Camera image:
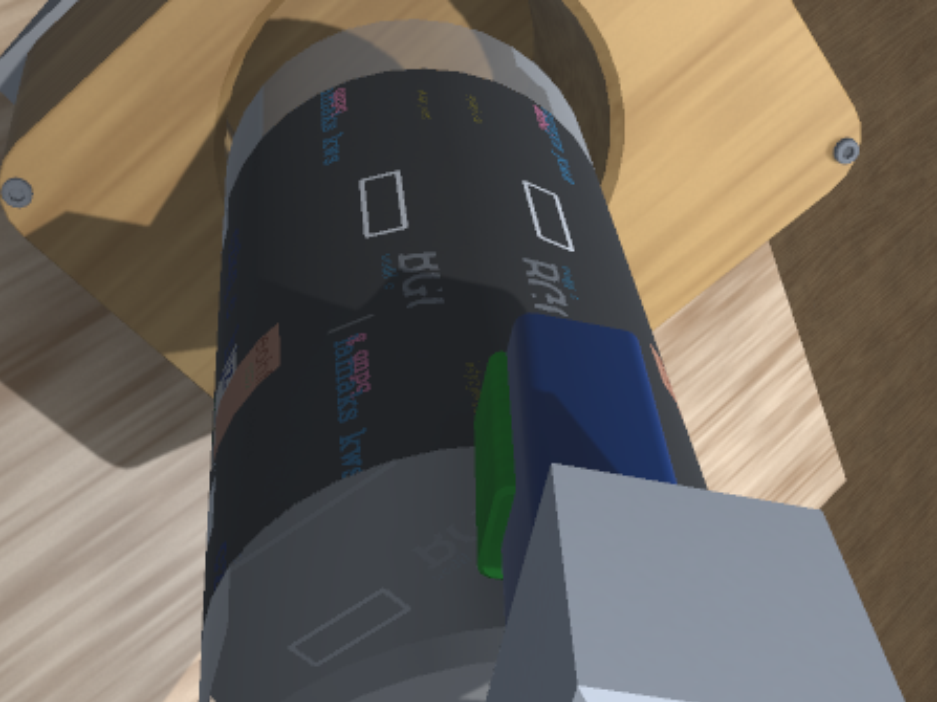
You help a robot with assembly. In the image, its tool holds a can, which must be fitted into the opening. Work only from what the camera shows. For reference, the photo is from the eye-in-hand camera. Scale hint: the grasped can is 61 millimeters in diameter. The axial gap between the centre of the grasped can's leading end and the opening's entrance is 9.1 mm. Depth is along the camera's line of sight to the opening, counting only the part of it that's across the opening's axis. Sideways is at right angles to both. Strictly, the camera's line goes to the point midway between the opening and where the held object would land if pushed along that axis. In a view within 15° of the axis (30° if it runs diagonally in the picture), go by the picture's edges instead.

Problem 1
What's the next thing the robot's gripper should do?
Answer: Swing the can's tail end 8° right and 6° toward the camera, pivoting on its leading end. Shift the can 5.4 mm right. Then push it straight in.
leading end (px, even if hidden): (409, 190)
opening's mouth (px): (426, 152)
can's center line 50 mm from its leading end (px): (436, 369)
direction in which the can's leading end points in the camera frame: [-0.13, -0.68, 0.72]
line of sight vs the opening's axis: 22°
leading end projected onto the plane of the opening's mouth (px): (401, 171)
